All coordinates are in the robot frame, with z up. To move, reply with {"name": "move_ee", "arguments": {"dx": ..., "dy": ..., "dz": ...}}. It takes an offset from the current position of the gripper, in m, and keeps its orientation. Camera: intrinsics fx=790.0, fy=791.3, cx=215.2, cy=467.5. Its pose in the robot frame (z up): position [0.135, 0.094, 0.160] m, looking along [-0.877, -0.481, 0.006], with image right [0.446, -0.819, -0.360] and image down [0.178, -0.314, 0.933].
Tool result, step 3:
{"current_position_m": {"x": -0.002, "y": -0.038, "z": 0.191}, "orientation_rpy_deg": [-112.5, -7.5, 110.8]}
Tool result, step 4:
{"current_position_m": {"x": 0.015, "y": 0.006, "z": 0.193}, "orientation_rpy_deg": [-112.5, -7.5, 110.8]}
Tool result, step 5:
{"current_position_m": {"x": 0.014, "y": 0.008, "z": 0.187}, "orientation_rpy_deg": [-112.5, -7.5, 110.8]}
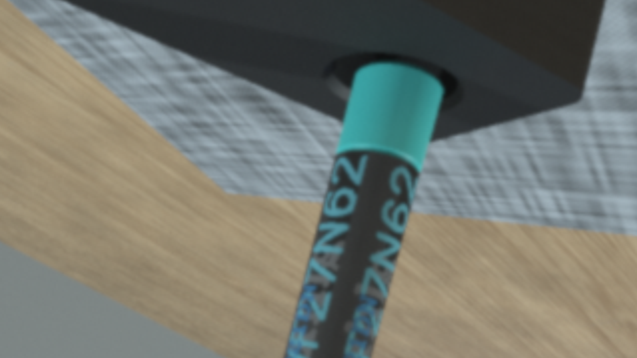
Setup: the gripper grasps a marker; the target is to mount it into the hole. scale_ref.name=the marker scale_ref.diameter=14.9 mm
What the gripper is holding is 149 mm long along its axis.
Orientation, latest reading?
[-112.5, -7.5, 110.8]
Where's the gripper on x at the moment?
0.014
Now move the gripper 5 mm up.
{"name": "move_ee", "arguments": {"dx": 0.000, "dy": 0.000, "dz": 0.005}}
